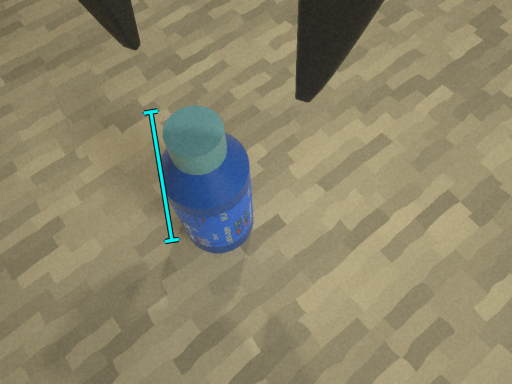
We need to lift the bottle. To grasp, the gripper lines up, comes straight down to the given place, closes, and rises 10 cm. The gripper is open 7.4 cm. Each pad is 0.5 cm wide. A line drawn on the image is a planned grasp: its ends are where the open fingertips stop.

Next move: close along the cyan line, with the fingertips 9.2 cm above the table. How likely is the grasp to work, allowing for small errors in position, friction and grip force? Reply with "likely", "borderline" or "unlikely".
unlikely

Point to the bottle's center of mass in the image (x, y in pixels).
(210, 191)
